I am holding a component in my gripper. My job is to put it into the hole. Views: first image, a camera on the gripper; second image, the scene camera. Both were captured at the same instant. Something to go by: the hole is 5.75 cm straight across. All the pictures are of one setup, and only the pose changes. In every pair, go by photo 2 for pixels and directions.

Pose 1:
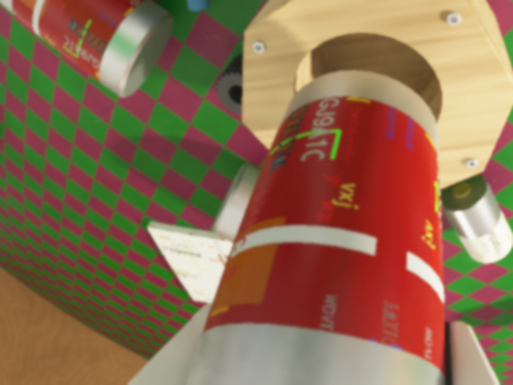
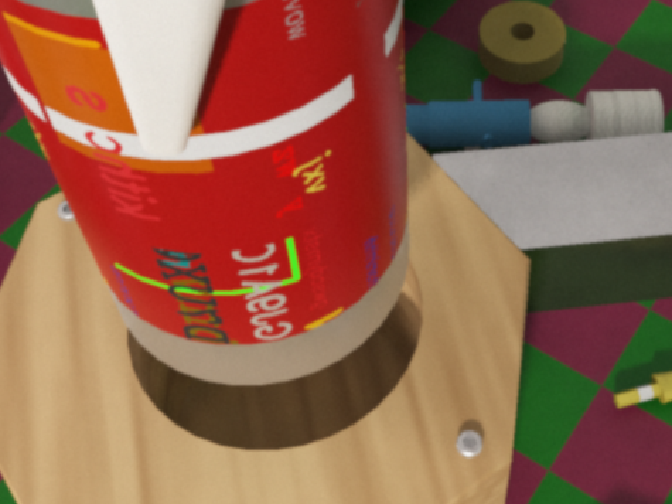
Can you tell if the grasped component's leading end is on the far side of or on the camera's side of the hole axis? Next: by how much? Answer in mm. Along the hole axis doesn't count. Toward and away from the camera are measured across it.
0 mm
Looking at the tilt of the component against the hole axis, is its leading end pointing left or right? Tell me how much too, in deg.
0°

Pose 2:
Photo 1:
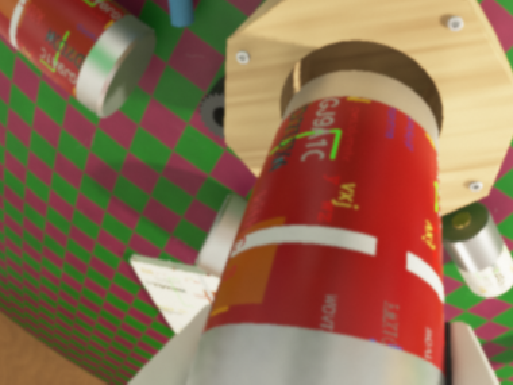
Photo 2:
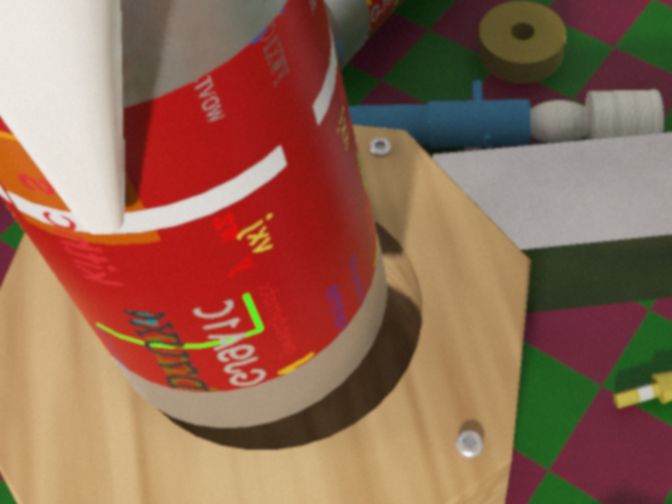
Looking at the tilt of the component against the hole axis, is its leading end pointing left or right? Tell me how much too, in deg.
5° right

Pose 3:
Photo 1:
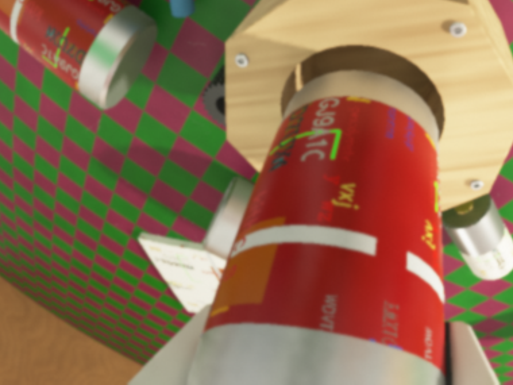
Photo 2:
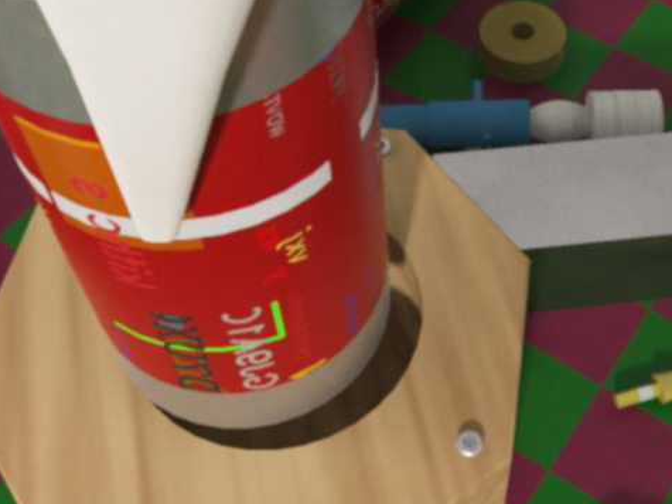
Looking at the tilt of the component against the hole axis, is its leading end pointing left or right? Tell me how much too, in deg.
0°

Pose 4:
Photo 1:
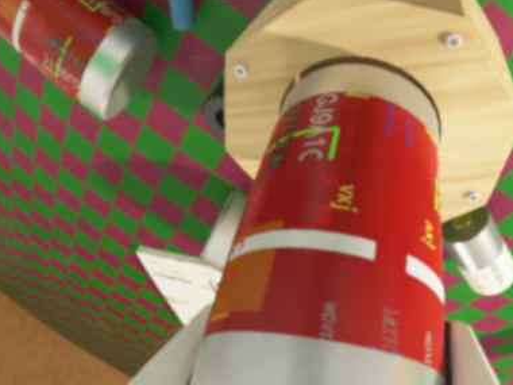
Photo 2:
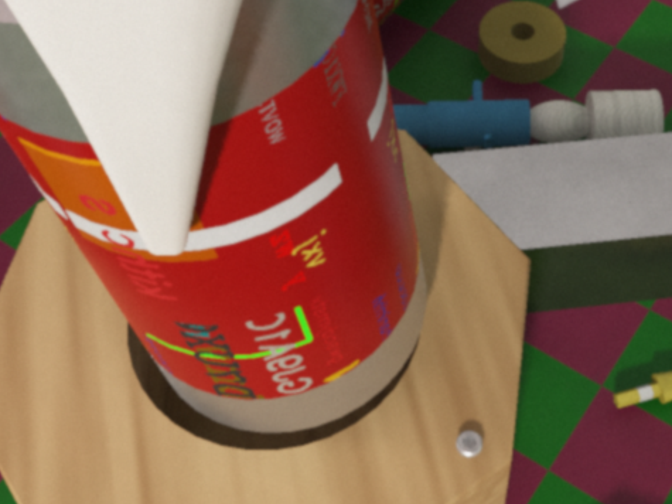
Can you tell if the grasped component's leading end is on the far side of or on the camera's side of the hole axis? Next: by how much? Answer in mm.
1 mm to the camera's side
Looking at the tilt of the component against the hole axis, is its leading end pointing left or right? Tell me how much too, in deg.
5° right

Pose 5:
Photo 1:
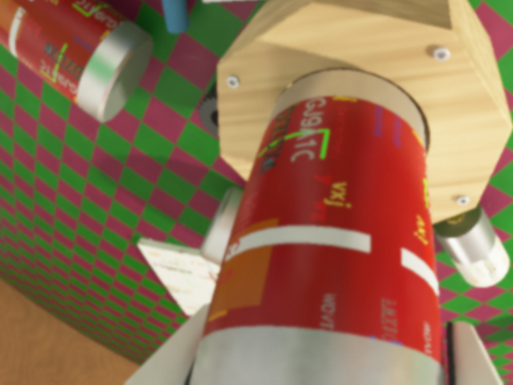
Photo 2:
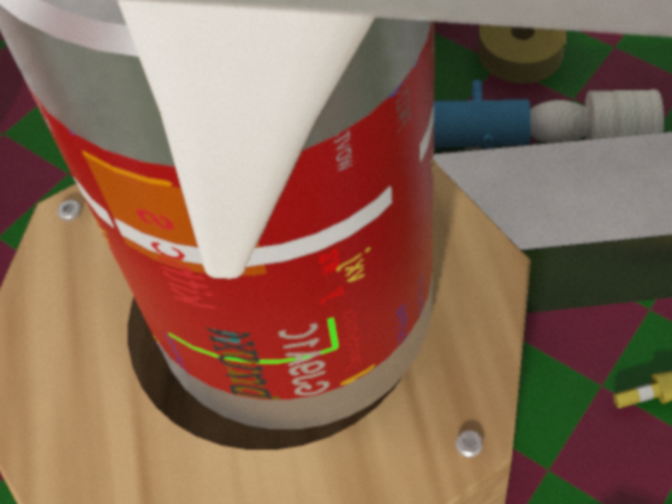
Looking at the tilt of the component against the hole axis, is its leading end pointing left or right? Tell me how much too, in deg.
1° right

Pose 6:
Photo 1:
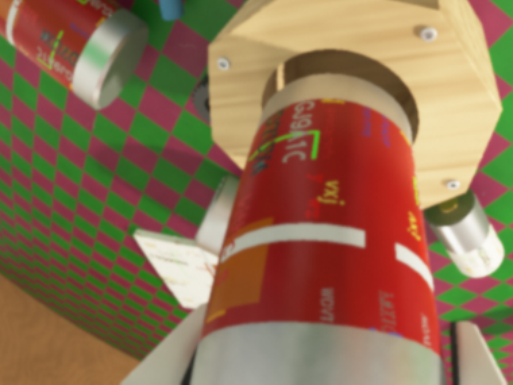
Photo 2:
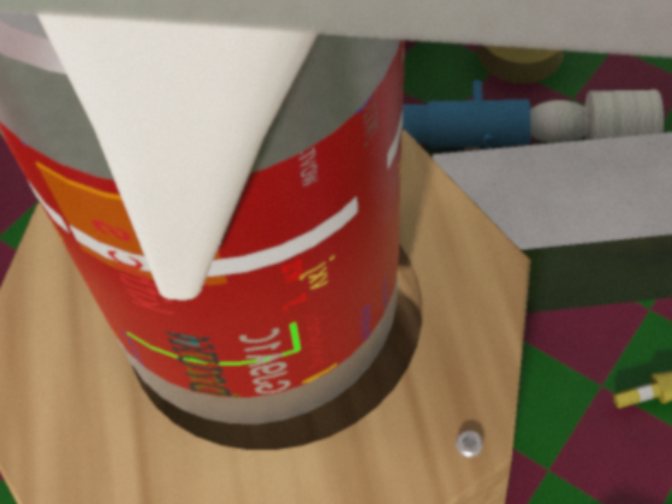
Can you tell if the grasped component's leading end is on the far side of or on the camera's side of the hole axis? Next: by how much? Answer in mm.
1 mm to the far side
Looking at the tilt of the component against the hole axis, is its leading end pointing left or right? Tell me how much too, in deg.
0°
